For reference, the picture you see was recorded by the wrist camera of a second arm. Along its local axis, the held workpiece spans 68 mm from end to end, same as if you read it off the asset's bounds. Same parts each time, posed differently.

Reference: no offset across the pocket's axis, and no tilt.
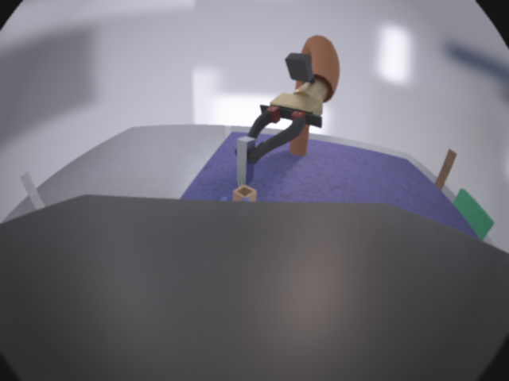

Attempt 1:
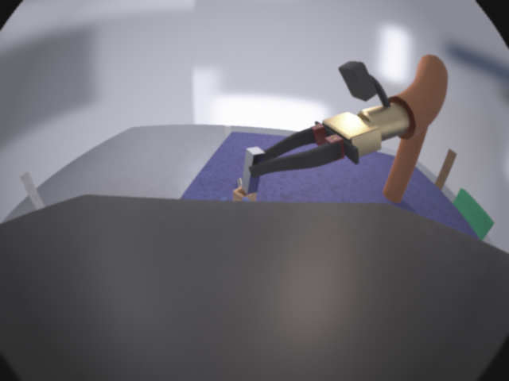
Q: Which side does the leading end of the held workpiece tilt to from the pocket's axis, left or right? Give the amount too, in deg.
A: 5.2° left
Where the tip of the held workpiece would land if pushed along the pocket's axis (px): (249, 193)

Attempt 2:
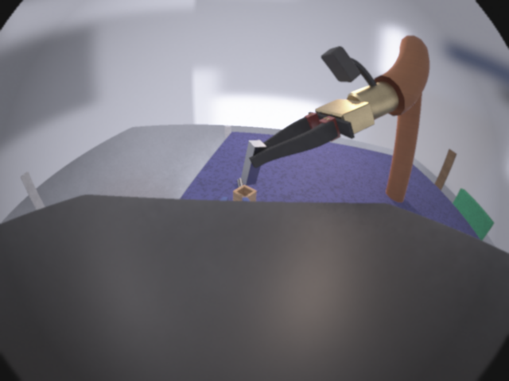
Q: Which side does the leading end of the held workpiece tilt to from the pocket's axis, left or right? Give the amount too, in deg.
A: 8.9° left
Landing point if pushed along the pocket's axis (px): (248, 188)

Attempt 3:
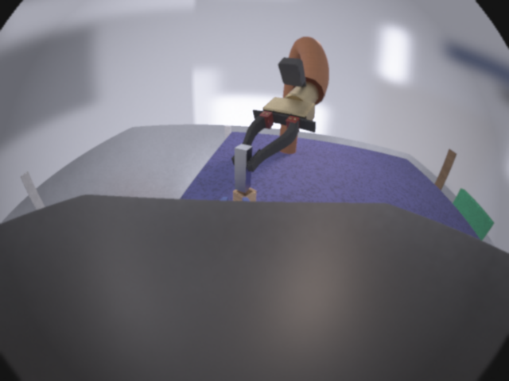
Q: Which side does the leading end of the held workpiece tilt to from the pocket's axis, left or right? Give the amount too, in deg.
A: 0.0°
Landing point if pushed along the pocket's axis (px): (242, 192)
